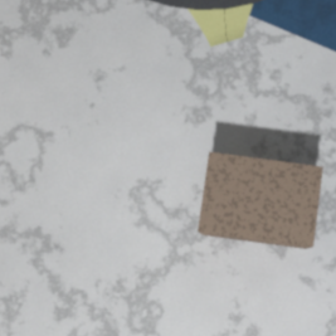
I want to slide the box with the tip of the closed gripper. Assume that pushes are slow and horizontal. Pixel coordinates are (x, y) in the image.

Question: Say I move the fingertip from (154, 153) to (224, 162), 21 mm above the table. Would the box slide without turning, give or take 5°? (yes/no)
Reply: no
